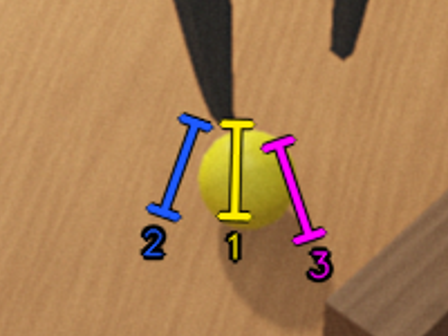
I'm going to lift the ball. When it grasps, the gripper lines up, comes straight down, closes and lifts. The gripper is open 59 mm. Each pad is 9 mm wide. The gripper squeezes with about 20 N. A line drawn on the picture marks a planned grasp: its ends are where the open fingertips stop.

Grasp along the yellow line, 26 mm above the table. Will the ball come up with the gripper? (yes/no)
yes
